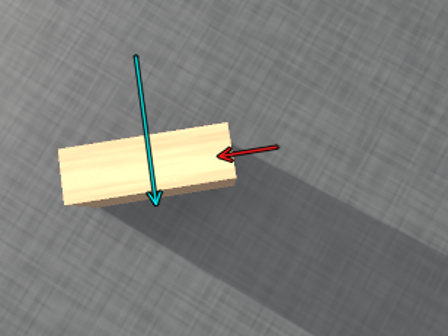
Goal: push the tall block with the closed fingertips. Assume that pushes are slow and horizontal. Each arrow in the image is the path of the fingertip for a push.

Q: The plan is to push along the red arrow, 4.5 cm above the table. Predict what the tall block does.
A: It slides along with almost no turn.
